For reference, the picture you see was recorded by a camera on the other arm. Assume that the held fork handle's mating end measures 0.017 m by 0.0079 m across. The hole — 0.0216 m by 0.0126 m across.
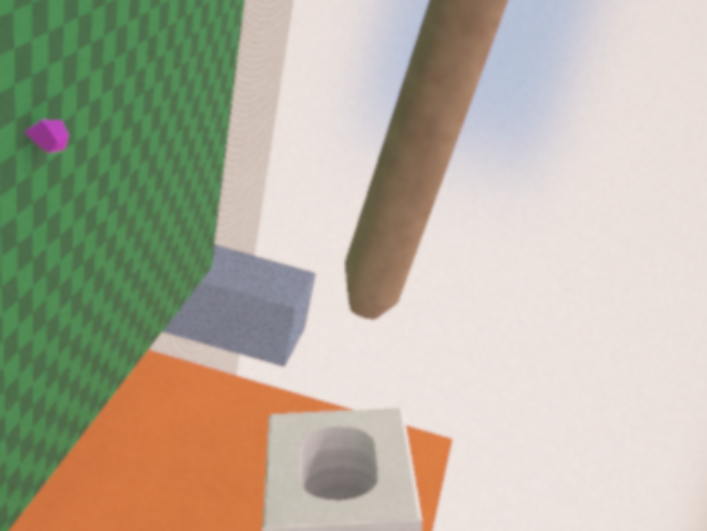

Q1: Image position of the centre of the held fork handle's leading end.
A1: (362, 304)
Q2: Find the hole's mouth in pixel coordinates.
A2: (338, 461)
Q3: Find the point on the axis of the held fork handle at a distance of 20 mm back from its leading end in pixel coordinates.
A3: (405, 180)
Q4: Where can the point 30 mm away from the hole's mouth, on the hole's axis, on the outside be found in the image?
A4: (329, 292)
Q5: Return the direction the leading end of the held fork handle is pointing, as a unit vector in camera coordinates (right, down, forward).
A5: [-0.28, 0.82, 0.49]
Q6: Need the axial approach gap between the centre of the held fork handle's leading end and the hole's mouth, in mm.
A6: 26
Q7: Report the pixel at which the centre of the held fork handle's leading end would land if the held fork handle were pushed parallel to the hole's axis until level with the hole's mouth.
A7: (367, 448)
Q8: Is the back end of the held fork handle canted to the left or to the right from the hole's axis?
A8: right
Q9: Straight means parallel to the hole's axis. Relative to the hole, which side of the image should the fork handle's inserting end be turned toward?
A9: Right
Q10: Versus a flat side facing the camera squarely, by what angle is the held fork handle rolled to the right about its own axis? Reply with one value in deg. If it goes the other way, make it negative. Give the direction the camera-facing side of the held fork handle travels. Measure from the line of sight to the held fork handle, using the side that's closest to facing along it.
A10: 12
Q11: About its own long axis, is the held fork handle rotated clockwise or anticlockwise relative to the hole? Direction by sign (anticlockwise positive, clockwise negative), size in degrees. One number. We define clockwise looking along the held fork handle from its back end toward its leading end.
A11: 1
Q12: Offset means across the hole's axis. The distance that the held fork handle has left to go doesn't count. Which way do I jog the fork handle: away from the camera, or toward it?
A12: toward
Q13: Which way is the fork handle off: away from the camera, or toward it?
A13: away
